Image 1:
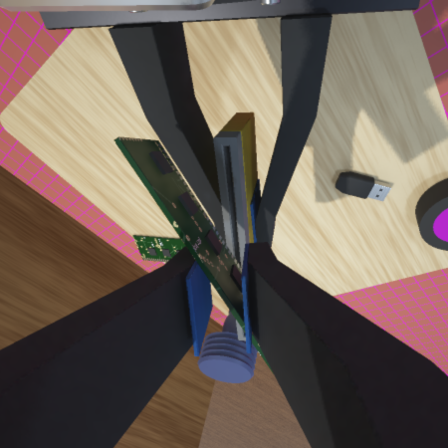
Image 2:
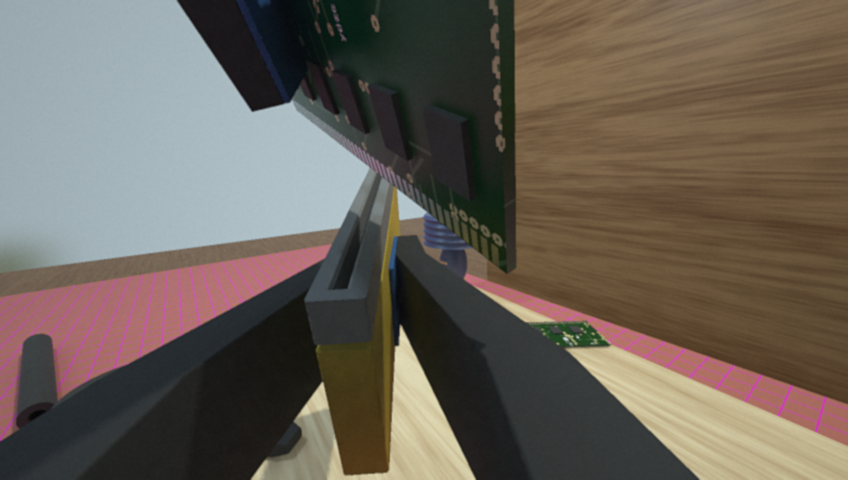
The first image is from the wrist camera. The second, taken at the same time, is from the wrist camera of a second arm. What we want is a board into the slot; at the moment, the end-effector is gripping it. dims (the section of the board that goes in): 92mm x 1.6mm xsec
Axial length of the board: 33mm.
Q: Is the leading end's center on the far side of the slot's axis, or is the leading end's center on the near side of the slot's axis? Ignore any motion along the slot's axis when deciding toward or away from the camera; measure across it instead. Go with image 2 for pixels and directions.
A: Near side
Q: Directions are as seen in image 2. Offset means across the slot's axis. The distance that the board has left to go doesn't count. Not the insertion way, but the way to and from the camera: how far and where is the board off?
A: 9.4 mm too close to the camera
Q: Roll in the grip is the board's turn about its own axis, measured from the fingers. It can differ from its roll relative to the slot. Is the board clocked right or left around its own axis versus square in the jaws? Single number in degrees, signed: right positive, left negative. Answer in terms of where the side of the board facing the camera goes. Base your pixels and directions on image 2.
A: 28
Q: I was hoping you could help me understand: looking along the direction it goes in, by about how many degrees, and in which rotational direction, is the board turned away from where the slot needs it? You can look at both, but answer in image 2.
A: 29° counterclockwise
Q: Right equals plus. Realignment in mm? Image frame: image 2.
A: 1.9 mm
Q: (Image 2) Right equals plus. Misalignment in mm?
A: -1.9 mm
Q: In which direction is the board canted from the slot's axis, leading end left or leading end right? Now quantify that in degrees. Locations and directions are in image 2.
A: 12° right
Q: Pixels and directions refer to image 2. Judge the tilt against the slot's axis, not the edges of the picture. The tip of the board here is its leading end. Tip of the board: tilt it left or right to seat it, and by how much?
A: Left by 12°
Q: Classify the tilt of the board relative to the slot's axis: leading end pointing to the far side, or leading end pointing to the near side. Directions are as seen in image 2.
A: Far side
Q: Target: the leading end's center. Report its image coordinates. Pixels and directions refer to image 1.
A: (231, 255)
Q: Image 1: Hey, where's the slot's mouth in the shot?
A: (237, 259)
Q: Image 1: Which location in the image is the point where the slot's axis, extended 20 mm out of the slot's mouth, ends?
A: (226, 292)
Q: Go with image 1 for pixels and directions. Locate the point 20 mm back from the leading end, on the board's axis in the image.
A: (226, 275)
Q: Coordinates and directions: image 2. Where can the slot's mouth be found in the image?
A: (372, 191)
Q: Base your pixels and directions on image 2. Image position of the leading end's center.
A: (360, 156)
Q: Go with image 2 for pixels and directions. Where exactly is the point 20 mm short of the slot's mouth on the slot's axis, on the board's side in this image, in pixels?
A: (363, 109)
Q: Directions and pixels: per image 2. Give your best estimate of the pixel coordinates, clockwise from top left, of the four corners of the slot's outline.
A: (381, 159), (386, 159), (349, 279), (334, 280)
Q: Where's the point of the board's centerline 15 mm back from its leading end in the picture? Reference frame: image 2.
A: (335, 87)
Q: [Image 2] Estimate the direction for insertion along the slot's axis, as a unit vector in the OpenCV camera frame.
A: [0.04, 0.91, 0.41]
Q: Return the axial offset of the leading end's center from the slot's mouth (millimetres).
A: 10.7
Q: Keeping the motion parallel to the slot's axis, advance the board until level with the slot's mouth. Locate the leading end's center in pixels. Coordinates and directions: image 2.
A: (366, 203)
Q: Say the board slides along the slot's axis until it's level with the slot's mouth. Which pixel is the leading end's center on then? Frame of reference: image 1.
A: (237, 239)
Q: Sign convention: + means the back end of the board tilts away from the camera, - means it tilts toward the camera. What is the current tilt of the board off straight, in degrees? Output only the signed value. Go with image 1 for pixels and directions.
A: -20
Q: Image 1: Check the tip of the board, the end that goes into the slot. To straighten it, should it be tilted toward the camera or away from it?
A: Toward the camera
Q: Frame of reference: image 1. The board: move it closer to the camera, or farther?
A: Farther
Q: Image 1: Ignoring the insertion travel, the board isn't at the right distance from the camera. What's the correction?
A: Move it farther from the camera.
